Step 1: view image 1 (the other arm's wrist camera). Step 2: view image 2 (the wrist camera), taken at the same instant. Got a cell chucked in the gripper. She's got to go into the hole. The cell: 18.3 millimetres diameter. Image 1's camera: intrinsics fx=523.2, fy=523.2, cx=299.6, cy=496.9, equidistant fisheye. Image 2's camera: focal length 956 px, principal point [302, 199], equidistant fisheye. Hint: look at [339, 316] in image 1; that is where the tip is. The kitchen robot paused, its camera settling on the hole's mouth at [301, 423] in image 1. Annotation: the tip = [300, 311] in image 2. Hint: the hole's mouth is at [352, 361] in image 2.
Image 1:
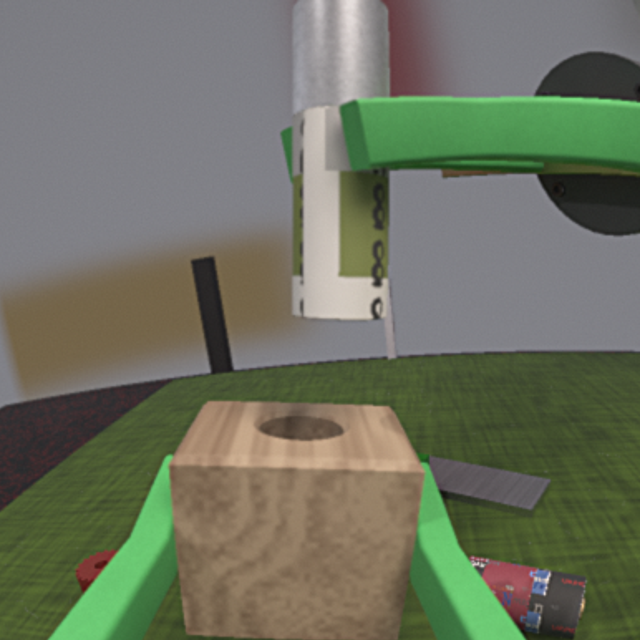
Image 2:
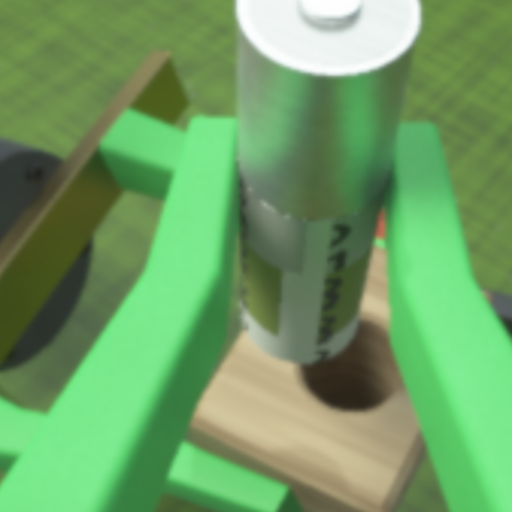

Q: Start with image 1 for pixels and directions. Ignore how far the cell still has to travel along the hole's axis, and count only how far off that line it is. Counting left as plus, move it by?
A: 6.9 mm
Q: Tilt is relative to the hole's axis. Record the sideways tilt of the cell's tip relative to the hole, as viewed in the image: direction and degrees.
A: Right, 2°
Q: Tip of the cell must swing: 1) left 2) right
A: 1
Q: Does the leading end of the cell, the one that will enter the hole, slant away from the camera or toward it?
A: toward
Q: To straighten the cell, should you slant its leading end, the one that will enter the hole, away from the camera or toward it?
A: away
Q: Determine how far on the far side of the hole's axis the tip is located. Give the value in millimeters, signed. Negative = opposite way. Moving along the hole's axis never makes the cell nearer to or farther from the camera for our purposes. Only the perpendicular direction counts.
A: -7.0
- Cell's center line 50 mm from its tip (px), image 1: [340, 72]
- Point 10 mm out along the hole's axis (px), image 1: [303, 380]
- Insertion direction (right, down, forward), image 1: [-0.03, 0.89, 0.45]
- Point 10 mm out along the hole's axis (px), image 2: [355, 337]
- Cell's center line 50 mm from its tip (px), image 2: [320, 101]
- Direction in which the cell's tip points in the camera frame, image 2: [-0.05, 0.56, 0.83]
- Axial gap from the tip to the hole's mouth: 25.0 mm
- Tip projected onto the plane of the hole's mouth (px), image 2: [299, 374]
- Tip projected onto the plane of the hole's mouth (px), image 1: [333, 436]
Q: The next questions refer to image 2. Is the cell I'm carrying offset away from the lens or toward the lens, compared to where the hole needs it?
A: It's offset toward the lens.
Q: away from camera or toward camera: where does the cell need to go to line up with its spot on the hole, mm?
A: away from camera, 3.3 mm
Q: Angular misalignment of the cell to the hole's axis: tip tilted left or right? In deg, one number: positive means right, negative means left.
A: -2
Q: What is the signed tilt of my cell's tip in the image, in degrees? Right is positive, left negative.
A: -2°
